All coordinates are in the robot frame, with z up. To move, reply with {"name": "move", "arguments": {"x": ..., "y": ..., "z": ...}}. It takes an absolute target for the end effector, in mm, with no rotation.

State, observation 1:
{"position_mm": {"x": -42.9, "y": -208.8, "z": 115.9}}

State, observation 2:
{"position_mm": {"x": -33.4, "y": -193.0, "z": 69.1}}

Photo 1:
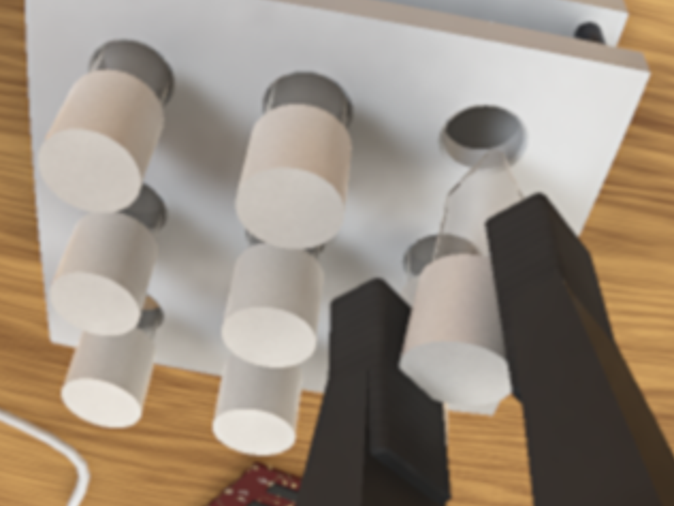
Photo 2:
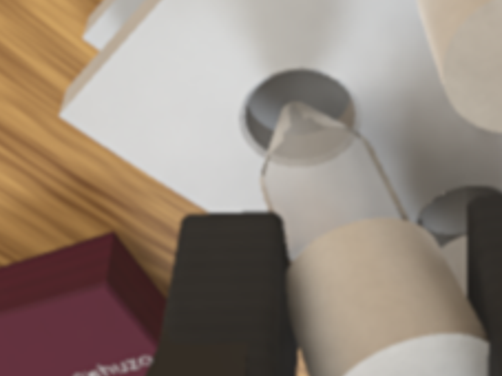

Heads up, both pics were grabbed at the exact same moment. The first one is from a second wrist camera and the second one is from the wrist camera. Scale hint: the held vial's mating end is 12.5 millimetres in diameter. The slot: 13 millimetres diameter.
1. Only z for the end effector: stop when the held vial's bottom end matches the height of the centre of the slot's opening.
{"name": "move", "arguments": {"x": -33.4, "y": -193.0, "z": 67.1}}
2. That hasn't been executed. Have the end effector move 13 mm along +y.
{"name": "move", "arguments": {"x": -33.4, "y": -180.0, "z": 69.1}}
